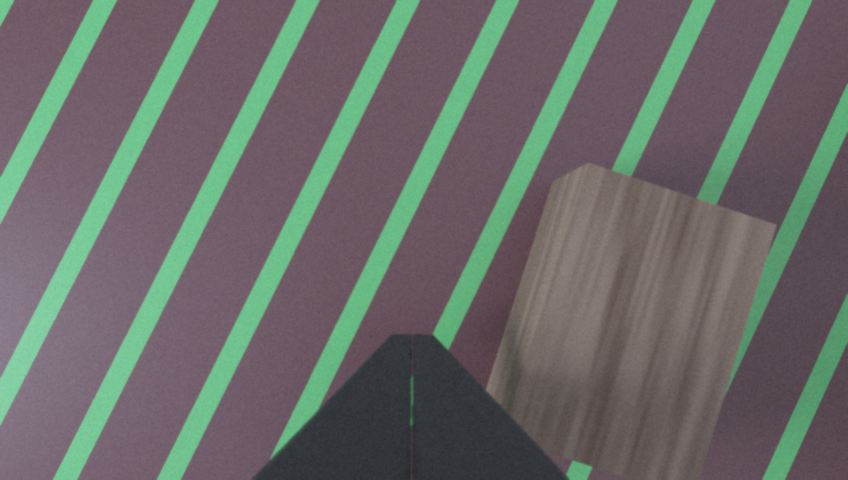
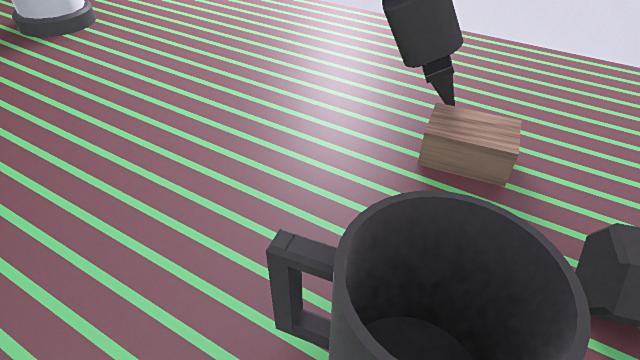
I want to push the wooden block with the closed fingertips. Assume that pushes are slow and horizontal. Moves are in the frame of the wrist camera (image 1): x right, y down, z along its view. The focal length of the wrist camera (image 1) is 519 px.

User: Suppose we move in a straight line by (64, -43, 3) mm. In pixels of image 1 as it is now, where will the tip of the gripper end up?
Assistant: (659, 173)

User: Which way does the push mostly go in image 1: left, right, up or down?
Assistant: right

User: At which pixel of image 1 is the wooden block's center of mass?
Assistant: (614, 321)

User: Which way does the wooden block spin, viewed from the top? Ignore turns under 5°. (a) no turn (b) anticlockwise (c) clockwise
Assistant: c
